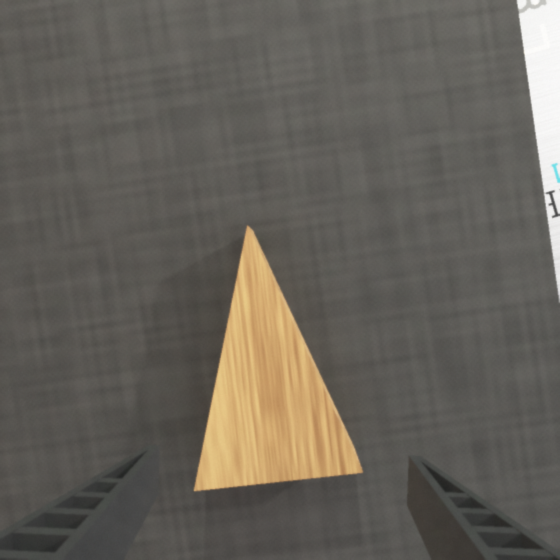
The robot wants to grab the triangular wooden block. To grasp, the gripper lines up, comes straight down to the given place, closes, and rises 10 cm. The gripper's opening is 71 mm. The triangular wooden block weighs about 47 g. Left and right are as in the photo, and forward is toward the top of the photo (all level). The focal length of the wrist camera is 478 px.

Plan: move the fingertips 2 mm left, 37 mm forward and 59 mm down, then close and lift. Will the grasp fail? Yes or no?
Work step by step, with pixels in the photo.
Open fingertips: (193, 320) and (367, 326)
Their height above the table: 7 mm
Way in: clear.
The fingers overlap it by 19 mm from their tips.
Width at the pads: 29 mm
Once gripped, the pads press on it about 20° from head-on.
Weight: about 47 g
Center of mass: (269, 388), 25 mm horizontally from the middle of where it's gripped
The pads can hold that.
Answer: No
